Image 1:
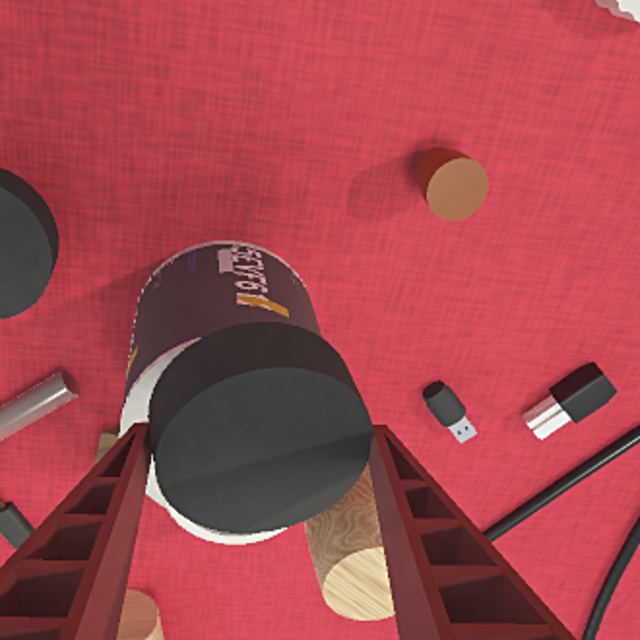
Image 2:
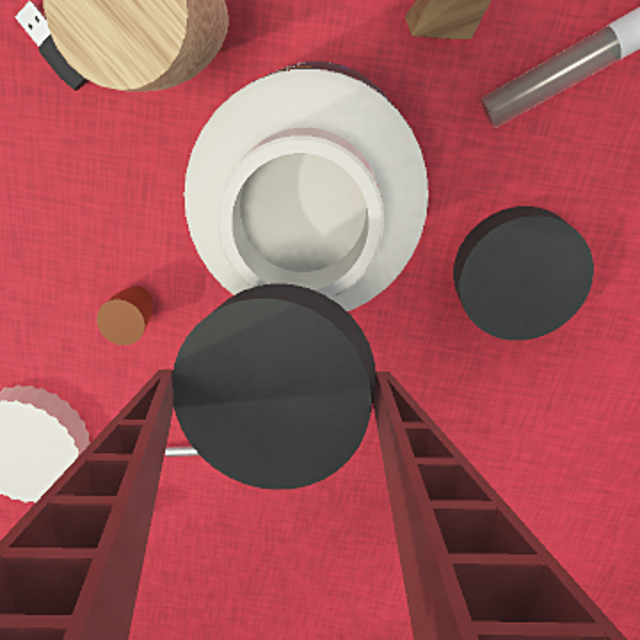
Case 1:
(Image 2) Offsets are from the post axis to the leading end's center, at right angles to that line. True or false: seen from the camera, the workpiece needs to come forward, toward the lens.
True
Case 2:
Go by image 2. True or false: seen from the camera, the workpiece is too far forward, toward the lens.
False
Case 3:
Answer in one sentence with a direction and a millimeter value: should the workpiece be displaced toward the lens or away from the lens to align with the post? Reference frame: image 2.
It should be displaced 35.8 mm toward the lens.
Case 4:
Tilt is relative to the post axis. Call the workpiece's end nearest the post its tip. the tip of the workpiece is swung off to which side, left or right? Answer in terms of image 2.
right
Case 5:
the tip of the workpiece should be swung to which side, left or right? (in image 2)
left
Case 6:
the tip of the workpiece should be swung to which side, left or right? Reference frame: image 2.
left
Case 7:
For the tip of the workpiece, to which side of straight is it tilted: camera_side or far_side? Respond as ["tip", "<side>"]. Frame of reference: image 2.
["tip", "far_side"]
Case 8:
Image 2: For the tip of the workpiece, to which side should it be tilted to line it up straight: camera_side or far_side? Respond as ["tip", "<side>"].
["tip", "camera_side"]
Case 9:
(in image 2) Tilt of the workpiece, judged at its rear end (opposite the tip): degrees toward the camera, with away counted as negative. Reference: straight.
5.2°
